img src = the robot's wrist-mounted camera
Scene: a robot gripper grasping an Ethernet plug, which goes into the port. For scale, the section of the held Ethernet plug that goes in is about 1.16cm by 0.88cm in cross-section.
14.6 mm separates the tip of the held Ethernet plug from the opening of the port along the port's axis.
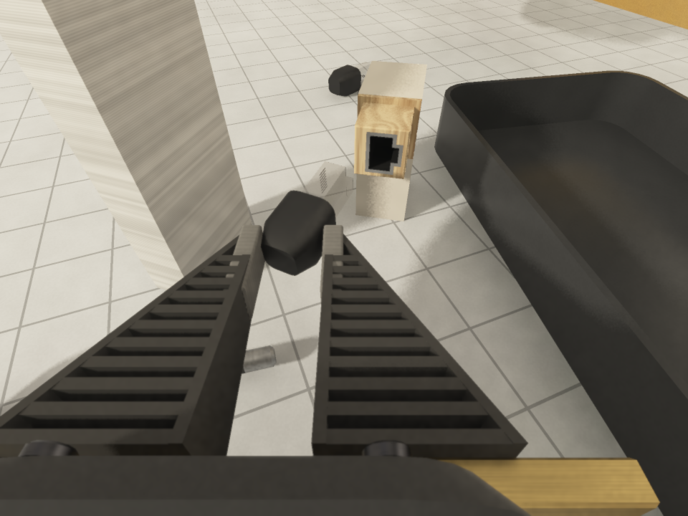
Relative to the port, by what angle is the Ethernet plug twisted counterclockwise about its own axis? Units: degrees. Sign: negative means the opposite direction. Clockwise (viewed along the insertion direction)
0
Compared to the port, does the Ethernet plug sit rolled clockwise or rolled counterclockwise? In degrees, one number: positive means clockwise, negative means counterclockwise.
0
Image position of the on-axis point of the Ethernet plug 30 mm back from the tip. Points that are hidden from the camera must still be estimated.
(285, 252)
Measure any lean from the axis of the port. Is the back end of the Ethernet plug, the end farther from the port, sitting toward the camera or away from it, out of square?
Away from it
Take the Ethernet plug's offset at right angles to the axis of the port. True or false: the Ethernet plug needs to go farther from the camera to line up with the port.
False
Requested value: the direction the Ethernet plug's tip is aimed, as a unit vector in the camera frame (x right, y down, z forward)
[0.43, -0.73, 0.53]
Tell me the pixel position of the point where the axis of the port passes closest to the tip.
(373, 181)
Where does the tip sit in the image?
(336, 179)
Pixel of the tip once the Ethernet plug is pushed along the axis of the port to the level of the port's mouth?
(346, 152)
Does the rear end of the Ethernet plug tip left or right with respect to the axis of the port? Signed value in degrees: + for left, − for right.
12
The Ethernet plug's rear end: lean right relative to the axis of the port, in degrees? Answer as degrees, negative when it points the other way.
-12
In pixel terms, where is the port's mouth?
(380, 154)
